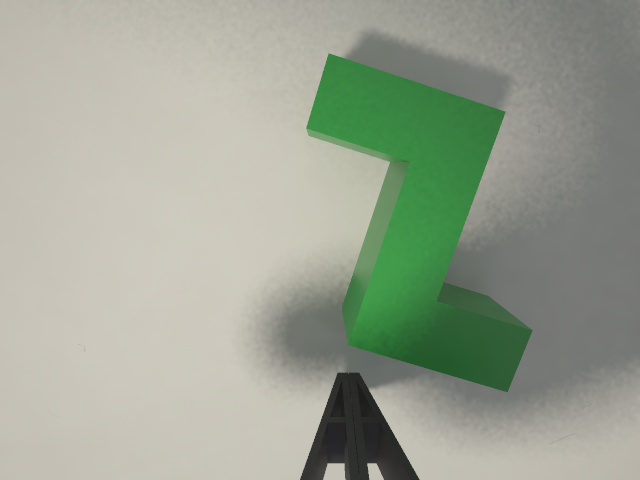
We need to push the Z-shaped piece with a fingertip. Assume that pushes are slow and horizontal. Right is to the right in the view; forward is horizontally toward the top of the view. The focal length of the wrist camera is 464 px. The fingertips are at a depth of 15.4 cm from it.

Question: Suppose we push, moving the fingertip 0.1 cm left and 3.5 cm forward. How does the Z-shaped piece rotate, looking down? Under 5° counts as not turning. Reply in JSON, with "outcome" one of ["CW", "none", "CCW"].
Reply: {"outcome": "CW"}
